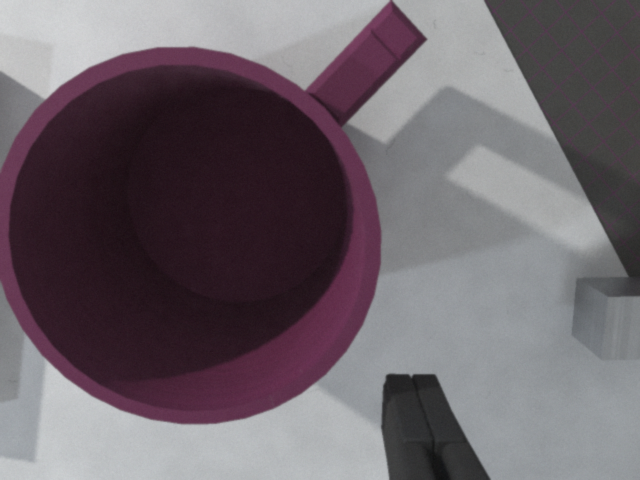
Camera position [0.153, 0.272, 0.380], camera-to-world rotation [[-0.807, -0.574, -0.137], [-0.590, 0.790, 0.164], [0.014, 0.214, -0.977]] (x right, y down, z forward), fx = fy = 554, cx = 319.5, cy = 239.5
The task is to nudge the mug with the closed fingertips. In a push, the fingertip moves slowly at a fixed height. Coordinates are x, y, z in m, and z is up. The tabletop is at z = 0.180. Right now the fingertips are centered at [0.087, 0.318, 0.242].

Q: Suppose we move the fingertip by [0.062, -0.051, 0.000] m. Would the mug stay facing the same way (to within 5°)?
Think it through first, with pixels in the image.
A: The push goes from [409, 404] to [338, 113].
In the image, it goes mostly up.
The center of mass is at [236, 199]. Projected to the push's height, it's at [221, 214].
The push's line passes right of the center of mass.
Pushing up, right of the center of mass, turns it counterclockwise.
Answer: No.
